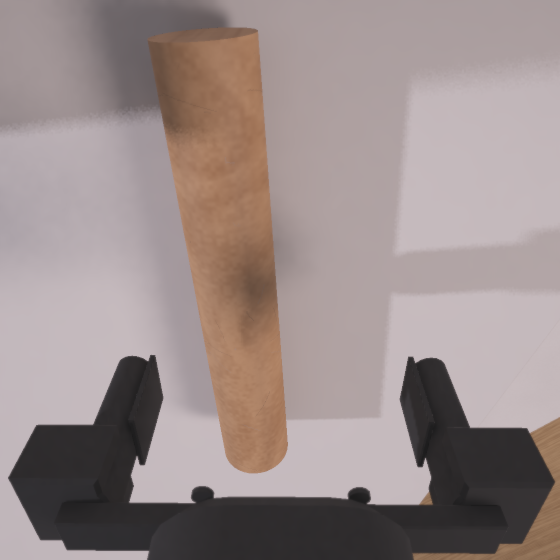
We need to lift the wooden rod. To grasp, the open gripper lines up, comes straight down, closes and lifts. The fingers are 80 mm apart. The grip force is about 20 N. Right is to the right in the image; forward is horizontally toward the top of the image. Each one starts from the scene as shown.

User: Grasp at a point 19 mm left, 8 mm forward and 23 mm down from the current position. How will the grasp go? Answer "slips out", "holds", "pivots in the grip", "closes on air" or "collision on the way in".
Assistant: slips out

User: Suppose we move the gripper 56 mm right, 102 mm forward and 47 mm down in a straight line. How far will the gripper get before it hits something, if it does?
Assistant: About 52 mm

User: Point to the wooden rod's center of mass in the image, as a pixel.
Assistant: [236, 295]

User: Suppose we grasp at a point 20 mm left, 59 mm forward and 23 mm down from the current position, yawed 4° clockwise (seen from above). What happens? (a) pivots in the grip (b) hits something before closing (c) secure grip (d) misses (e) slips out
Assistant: e

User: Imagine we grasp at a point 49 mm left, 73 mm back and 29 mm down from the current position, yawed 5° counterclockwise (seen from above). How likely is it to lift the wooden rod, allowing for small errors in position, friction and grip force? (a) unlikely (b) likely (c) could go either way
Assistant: a

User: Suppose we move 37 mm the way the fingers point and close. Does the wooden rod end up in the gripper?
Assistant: Yes

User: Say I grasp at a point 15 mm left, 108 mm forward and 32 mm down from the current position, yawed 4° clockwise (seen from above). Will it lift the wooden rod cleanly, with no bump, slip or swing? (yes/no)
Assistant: no

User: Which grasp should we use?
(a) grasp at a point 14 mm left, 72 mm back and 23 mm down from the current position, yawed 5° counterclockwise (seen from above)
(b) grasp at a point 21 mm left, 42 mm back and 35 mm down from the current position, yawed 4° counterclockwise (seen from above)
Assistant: (b)

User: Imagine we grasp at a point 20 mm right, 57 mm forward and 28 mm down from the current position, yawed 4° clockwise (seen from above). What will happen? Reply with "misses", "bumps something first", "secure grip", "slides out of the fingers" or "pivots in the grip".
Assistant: bumps something first

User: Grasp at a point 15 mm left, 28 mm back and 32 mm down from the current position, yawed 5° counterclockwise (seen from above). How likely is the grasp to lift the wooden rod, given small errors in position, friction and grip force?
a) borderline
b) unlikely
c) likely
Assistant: a
